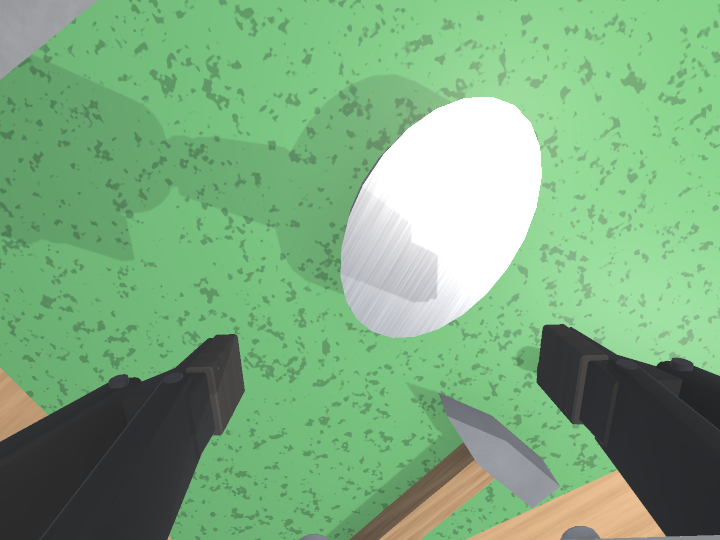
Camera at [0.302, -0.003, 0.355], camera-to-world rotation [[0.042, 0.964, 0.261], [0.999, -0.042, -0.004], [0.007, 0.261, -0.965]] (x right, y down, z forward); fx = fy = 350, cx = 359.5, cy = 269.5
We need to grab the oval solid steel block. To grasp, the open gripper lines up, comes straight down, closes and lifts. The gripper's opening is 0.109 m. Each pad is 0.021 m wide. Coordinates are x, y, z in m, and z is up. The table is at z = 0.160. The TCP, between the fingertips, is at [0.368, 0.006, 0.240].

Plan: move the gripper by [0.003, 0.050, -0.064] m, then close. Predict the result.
A finger hits the oval solid steel block on the way in.
